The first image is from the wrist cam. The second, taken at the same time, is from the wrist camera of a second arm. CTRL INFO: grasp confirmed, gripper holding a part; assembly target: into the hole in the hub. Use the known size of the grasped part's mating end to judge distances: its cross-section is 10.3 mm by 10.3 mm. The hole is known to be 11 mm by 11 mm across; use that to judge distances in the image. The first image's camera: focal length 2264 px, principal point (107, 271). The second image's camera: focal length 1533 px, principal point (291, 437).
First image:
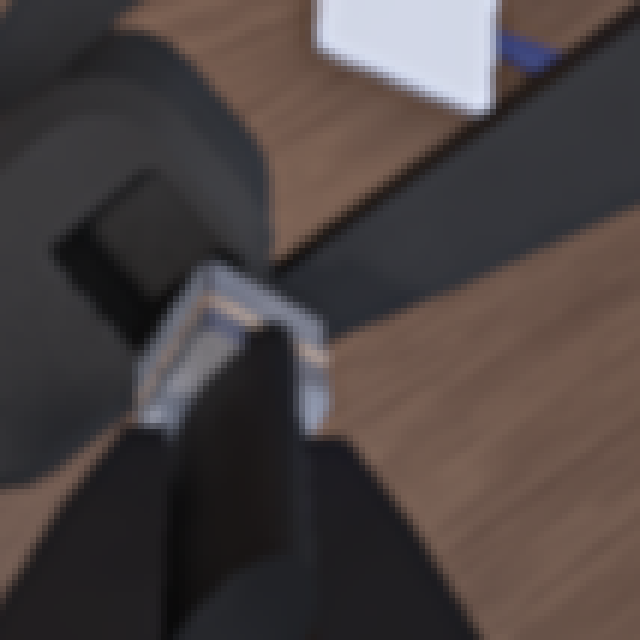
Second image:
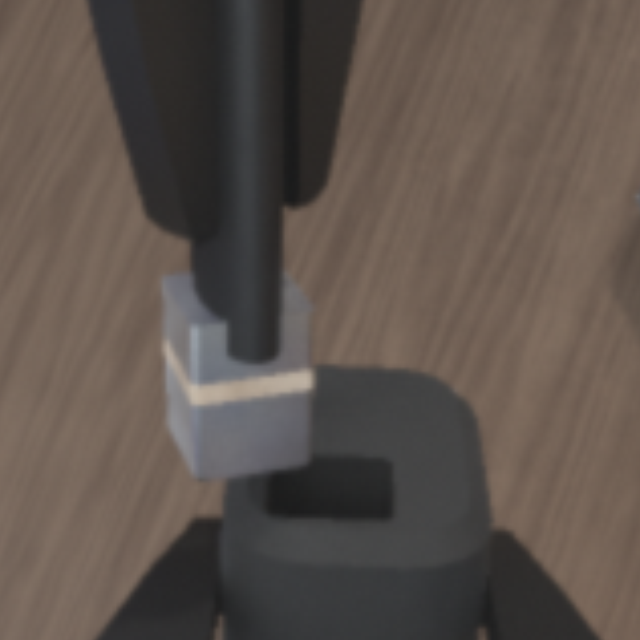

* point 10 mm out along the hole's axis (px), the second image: (335, 385)
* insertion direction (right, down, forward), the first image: [0.07, -0.32, 0.94]

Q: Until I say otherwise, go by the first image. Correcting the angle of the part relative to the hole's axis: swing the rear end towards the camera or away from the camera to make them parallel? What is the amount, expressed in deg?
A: 1° towards
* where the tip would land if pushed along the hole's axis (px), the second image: (238, 493)
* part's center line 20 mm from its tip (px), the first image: (231, 456)
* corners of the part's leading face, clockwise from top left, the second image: (170, 427), (276, 411), (310, 465), (198, 482)
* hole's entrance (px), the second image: (330, 484)
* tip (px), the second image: (239, 446)

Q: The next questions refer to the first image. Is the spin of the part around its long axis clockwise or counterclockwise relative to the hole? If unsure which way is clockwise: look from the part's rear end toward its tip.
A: counterclockwise

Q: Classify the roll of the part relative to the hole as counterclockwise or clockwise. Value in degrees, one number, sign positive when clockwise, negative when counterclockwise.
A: -19
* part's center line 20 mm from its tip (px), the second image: (235, 228)
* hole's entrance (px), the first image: (143, 262)
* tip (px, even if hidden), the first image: (231, 344)

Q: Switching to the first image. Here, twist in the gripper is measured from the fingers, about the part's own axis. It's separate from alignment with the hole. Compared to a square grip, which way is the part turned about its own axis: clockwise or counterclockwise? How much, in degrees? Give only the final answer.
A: 27° clockwise

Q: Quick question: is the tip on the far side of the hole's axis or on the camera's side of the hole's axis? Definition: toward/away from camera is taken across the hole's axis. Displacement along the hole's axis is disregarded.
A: far side
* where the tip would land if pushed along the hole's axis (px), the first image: (232, 322)
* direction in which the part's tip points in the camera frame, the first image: [0.05, -0.34, 0.94]

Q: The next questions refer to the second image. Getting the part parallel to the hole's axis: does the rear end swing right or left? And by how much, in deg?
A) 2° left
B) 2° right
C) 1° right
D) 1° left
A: B

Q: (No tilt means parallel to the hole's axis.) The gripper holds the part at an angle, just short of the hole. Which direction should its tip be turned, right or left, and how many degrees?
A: Left, 2 degrees
